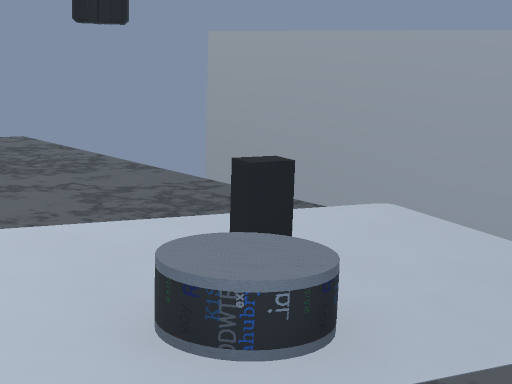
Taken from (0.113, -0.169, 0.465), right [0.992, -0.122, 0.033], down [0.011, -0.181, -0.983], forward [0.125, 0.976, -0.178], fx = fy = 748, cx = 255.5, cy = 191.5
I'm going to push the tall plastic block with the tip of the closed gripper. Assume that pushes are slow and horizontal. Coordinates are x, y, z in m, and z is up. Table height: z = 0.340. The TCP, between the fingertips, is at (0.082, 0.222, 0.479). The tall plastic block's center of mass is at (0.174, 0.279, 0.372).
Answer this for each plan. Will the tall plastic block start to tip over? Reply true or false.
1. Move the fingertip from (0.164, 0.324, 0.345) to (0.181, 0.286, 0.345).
false
